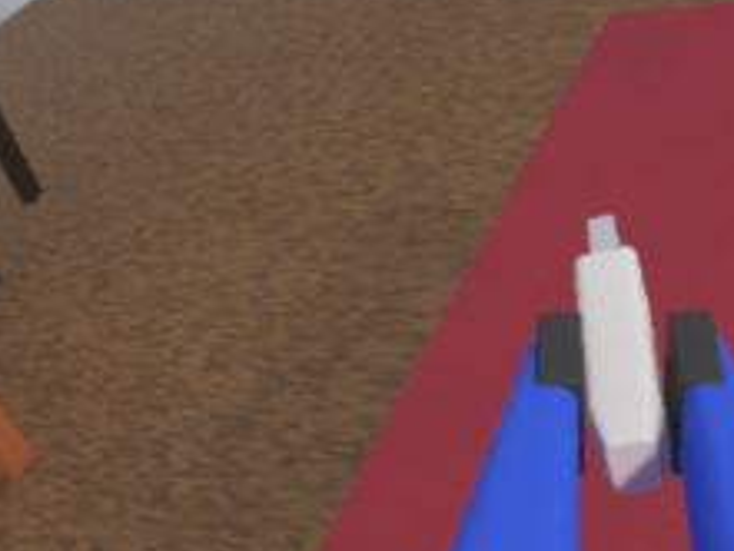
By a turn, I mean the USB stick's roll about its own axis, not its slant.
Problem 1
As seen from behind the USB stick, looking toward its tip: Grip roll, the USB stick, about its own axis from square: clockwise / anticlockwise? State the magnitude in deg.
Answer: Anticlockwise, 12.2°
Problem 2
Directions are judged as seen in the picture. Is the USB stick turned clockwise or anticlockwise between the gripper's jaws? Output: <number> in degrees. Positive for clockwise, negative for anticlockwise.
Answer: -12.2
